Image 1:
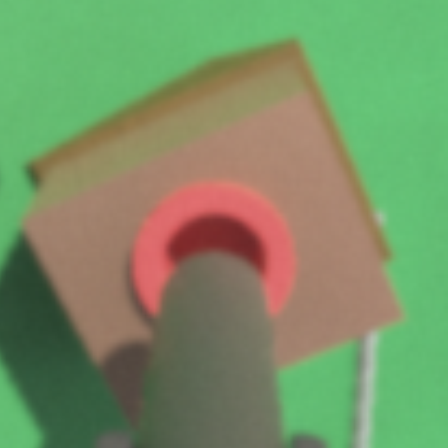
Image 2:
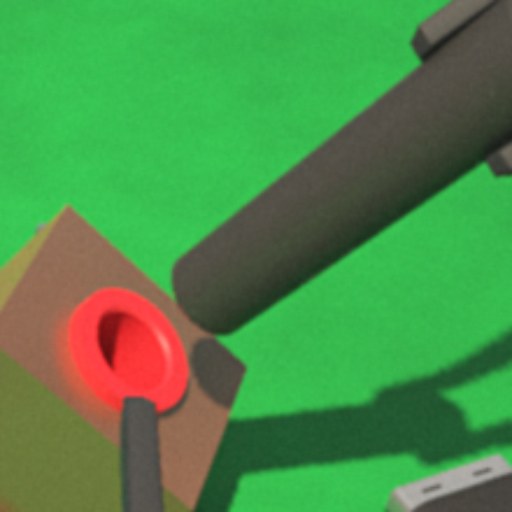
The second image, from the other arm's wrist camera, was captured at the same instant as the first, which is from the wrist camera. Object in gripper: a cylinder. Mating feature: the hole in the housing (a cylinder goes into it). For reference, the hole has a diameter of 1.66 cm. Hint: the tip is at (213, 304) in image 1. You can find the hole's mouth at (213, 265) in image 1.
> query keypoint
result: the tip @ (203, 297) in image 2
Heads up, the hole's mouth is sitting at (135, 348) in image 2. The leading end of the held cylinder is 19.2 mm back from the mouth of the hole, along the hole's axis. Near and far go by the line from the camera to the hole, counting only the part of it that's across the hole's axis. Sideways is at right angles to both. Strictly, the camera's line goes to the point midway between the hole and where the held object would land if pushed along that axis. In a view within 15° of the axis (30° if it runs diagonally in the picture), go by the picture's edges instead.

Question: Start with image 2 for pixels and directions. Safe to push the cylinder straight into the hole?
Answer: Yes. It's lined up and straight, so guide it straight in.
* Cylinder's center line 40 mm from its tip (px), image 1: (211, 417)
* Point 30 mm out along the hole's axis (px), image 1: (213, 329)
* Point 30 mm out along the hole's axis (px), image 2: (246, 265)
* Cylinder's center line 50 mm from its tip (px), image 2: (441, 121)
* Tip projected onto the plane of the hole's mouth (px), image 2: (135, 348)
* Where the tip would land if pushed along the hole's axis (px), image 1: (213, 265)
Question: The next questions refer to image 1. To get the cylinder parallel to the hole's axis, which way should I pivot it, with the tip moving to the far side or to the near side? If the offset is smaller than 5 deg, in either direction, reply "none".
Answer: none
